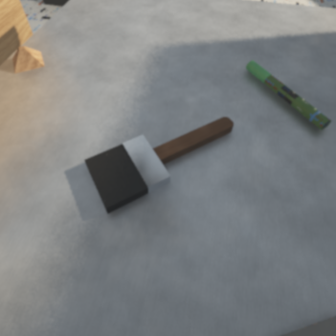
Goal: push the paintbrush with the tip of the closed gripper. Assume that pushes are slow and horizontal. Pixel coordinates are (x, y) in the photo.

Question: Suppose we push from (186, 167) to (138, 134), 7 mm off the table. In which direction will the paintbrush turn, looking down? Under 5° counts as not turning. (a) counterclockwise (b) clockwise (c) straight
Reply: a

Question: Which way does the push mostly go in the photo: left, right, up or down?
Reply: left
